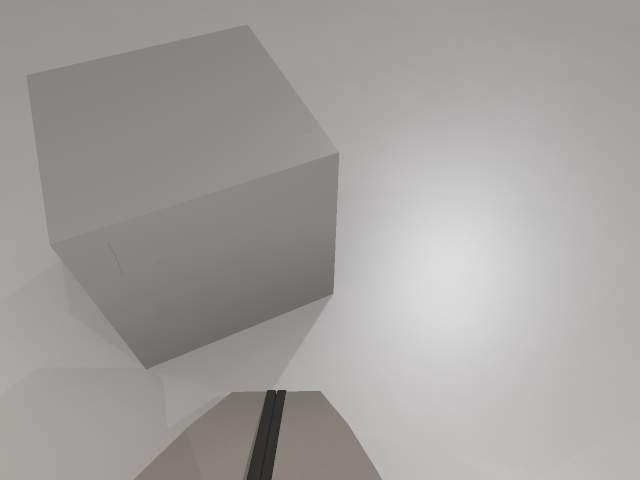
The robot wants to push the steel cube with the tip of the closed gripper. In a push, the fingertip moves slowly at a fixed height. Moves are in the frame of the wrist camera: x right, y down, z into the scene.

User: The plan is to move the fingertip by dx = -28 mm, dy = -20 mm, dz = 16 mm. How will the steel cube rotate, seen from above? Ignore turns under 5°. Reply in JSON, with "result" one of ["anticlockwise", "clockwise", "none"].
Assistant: {"result": "clockwise"}

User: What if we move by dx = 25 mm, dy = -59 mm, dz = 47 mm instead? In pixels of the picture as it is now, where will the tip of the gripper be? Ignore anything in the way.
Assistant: (364, 176)
